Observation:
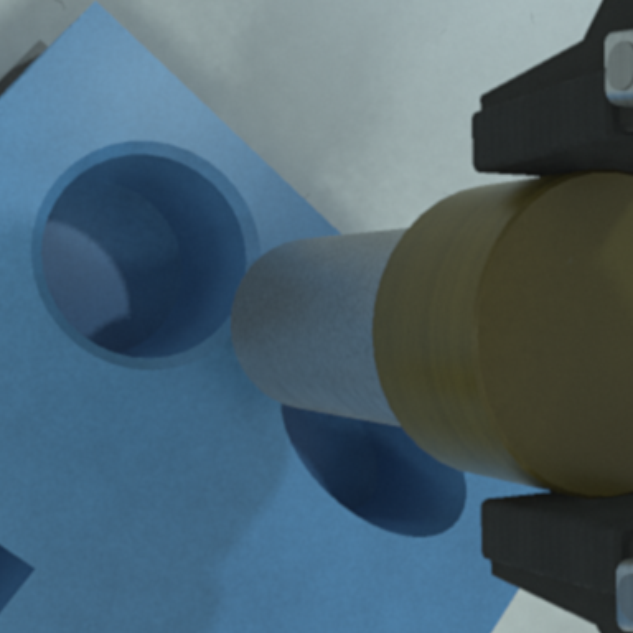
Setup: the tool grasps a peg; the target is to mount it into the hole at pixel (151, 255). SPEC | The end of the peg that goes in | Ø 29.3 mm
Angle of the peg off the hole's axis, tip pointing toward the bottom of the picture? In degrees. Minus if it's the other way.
-2
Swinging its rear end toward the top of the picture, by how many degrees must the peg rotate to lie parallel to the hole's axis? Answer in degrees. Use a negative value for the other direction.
2
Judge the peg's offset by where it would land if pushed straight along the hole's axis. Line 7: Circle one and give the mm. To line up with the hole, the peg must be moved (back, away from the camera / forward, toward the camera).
Forward, toward the camera, 22.9 mm
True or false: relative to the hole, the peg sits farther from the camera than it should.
True
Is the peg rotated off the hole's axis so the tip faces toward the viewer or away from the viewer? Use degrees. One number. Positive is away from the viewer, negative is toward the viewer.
-1
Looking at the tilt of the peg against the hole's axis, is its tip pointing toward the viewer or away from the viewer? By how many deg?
Toward, 1°
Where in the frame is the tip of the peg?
(311,323)
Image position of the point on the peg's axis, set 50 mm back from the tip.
(465,329)
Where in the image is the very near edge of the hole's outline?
(45,264)
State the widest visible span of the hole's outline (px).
210 px
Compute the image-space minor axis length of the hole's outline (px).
201 px
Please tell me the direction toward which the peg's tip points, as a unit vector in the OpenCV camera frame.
[-0.55, -0.04, 0.83]
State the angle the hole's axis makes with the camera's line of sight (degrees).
16°
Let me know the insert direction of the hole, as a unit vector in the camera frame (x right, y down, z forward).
[-0.53, -0.01, 0.85]
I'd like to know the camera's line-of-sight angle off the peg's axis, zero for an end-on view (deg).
25°
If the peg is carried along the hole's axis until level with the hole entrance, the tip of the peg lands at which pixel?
(288,324)
